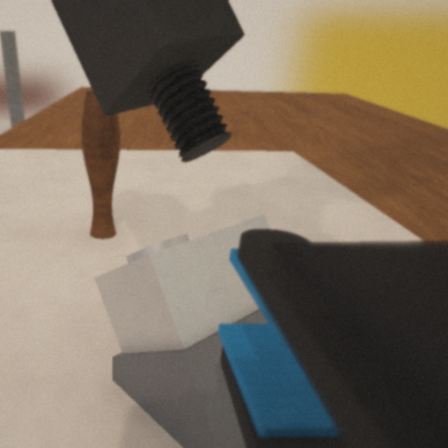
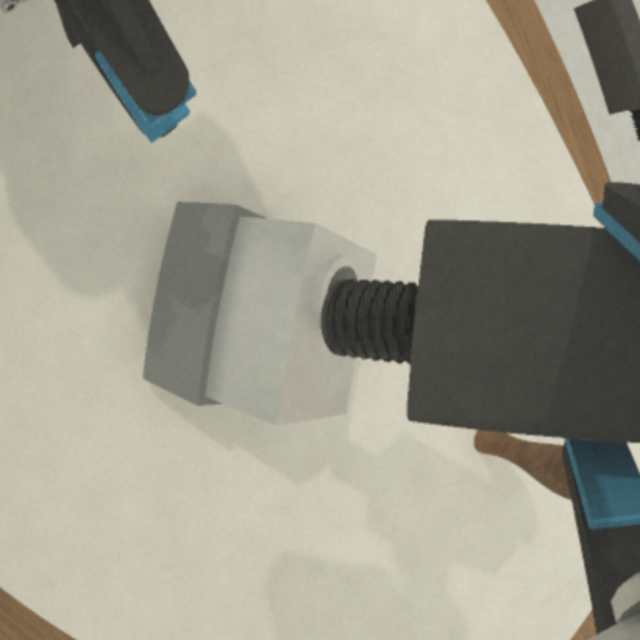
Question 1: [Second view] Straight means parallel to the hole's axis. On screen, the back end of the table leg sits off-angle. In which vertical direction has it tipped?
Up
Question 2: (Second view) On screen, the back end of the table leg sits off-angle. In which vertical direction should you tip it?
Down
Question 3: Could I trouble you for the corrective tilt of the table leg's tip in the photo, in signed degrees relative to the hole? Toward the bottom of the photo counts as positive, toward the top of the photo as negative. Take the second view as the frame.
-6°
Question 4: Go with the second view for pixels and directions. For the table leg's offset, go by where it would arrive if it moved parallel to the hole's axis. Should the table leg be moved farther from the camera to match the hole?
Yes
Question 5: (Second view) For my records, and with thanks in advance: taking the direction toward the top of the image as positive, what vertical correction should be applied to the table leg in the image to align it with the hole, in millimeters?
+5 mm
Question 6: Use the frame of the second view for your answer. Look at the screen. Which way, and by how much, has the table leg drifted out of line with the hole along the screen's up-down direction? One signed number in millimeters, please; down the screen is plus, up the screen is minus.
+5 mm
